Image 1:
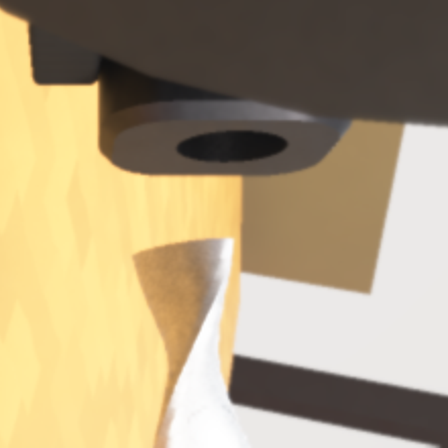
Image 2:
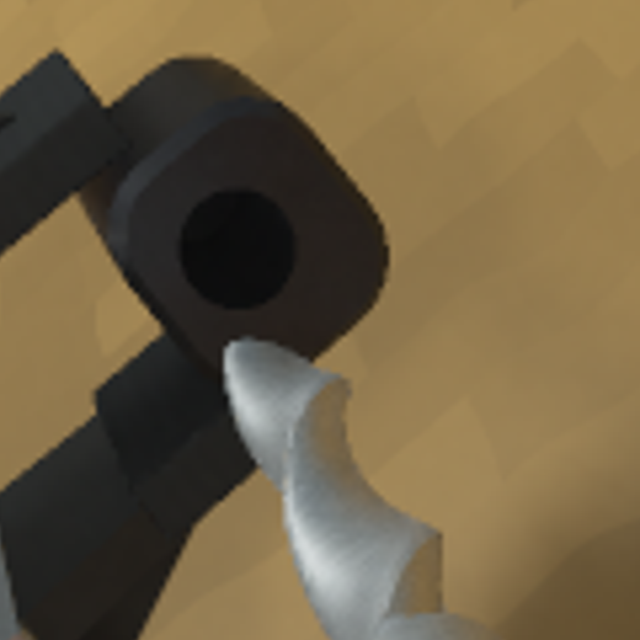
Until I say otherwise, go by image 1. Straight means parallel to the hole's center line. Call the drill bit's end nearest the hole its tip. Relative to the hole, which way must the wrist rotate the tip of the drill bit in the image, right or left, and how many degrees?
Right, 3 degrees
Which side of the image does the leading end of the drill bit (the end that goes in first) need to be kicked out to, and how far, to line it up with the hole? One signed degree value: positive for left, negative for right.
-3°
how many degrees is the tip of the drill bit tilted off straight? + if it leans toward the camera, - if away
-4°
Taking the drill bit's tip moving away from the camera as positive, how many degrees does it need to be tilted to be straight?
-4°
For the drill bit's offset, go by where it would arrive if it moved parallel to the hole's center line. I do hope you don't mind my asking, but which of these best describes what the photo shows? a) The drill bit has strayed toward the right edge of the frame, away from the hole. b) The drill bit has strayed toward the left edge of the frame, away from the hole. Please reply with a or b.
b
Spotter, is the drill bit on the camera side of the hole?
Yes
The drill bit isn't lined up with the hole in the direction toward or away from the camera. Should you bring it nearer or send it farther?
Farther
